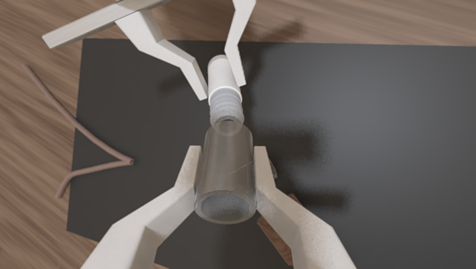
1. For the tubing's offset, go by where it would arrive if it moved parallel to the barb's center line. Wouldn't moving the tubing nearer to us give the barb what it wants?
Yes

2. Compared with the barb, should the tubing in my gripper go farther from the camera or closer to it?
It should go closer to the camera.

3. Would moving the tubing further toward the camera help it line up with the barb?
Yes

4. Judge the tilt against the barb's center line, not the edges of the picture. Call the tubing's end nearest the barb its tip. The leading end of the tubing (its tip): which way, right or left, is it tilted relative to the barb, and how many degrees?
Right, 6°

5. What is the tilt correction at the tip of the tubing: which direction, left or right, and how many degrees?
Left, 6°
